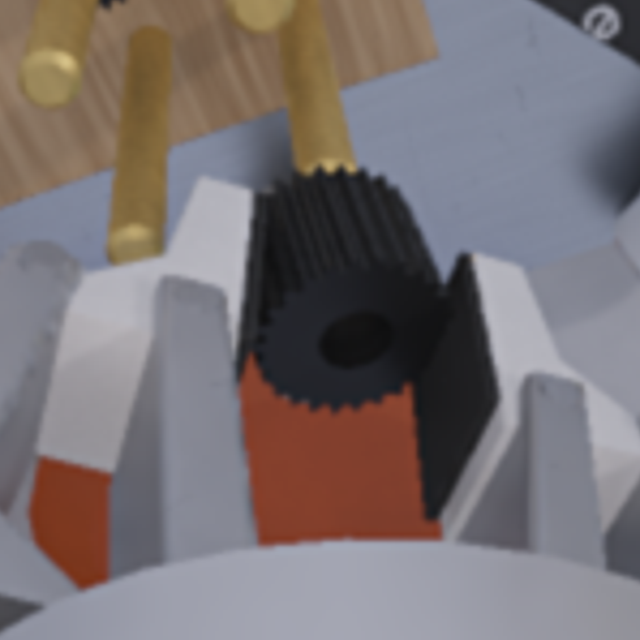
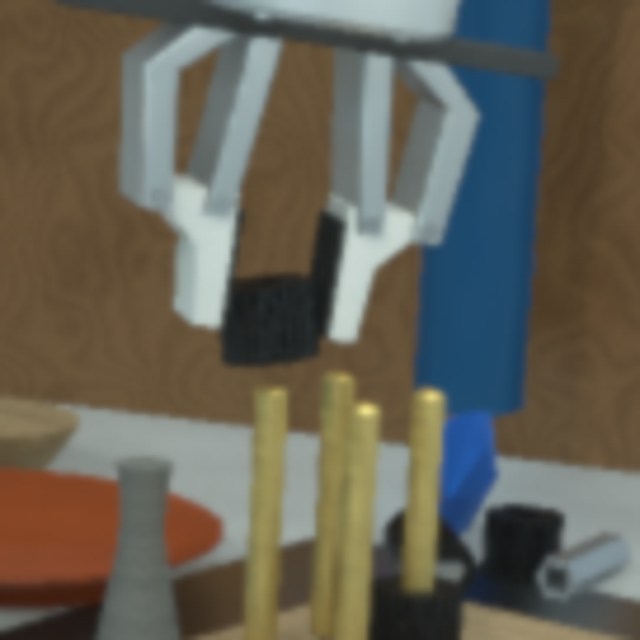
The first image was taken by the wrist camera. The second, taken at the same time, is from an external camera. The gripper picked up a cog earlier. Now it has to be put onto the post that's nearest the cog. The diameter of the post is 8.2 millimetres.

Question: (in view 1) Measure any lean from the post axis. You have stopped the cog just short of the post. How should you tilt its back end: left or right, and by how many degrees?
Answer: Left, 6°
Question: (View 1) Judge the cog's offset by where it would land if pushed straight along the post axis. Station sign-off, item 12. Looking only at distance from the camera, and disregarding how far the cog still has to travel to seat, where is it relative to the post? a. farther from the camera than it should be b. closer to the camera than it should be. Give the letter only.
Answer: a
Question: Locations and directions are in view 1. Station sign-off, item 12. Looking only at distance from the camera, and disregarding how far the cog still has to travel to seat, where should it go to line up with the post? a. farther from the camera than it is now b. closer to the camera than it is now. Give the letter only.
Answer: b
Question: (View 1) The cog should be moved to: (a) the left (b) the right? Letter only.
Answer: b
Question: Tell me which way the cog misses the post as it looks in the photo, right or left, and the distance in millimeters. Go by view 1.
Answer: Left, 2.2 millimeters
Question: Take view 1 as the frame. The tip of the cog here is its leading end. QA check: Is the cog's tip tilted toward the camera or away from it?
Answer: The tip is tilted 6° toward the camera.
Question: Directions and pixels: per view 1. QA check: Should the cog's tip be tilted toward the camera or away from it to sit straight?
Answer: The tip should be tilted 6° away from the camera.
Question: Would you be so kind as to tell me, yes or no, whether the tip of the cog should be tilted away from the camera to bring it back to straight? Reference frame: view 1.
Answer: Yes
